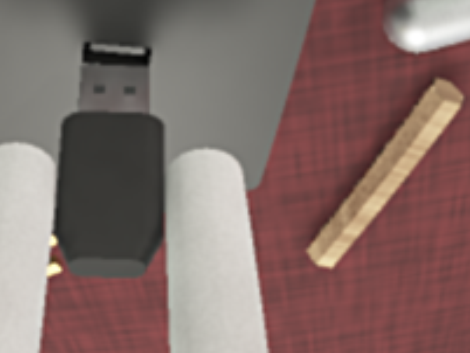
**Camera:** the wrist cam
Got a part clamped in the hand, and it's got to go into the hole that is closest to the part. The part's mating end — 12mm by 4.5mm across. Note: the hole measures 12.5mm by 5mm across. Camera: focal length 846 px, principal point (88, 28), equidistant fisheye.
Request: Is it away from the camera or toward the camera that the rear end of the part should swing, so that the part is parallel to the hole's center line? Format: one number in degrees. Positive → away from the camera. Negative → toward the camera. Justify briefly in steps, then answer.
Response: If it were straight, the part would be seen about 39° from end-on
It's seen about 51° from end-on
Its rear end leans 51 - 39 = 12° away from the camera, so its leading end points toward the camera
Final answer: -12
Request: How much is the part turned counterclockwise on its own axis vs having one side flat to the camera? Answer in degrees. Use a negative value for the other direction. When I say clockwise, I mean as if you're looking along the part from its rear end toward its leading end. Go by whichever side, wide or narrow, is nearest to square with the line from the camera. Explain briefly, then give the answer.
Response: Across its leading end, its midline runs from (81, 71) to (149, 73)
Square to the camera, that would run from (81, 71) to (149, 73)
So it's rolled about 0°
Final answer: 0
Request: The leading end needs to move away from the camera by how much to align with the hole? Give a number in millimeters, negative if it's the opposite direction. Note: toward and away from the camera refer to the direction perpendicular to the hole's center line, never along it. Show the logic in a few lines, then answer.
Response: Leading end at (115, 72), hole at (116, 55)
Gap along the axis ≈ 4.0 mm
Pushed straight in, it lands at (115, 58)
Its miss has a component of 3.0 px away from the camera
Scale that way ≈ 4.34 px/mm
Offset = 3.0 / 4.34 = 0.7 mm
Final answer: -0.7
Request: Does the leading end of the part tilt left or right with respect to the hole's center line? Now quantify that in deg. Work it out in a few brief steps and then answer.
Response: Leading end at (115, 72)
30 mm back along its center line: (109, 221)
If it were straight, that would be at (110, 199)
The difference has a component of 0.8 px left
At about 6.53 px/mm, that's 0.8 / 6.53 = 0.1 mm
Its rear end leans asin(0.1 / 30) = 0° that way
Final answer: 0°
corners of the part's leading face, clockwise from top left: (81, 63), (149, 65), (148, 81), (81, 79)
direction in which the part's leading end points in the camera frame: [0.05, -0.74, 0.67]
